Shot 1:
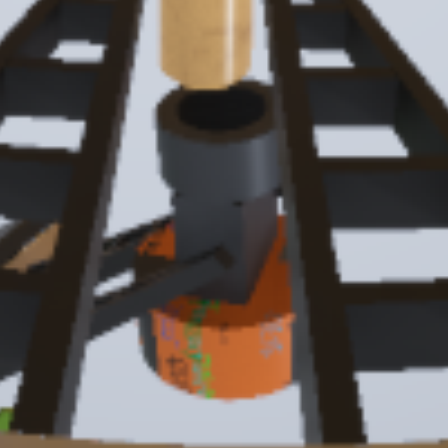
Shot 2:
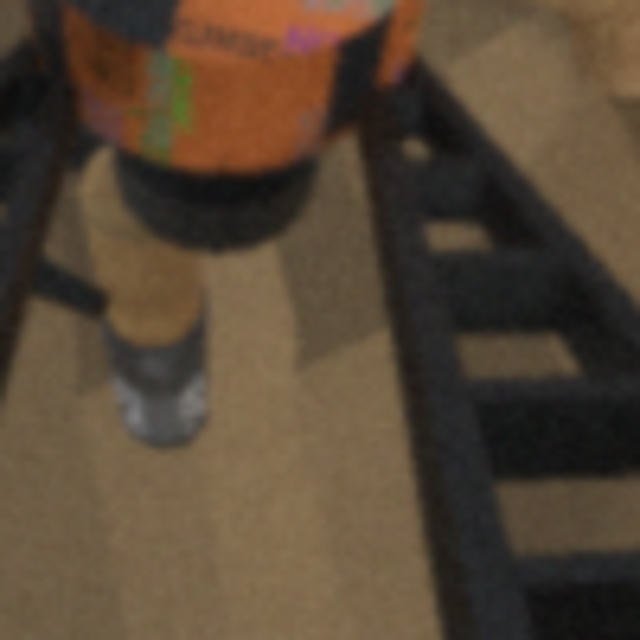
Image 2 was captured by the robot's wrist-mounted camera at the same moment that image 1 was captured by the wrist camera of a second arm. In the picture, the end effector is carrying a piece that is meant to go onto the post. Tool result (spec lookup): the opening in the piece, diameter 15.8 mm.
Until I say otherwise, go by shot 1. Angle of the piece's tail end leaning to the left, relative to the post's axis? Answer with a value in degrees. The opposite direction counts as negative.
-4
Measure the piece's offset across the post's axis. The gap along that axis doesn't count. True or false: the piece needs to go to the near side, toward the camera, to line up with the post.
True
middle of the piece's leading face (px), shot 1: (221, 107)
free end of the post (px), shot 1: (205, 73)
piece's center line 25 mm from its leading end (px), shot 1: (228, 219)
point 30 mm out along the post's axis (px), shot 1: (203, 217)
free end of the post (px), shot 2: (140, 184)
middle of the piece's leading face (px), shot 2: (216, 162)
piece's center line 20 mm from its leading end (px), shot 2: (220, 77)
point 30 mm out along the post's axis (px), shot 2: (129, 79)
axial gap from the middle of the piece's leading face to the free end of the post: 12.2 mm
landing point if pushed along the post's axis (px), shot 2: (215, 200)
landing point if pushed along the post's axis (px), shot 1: (222, 47)
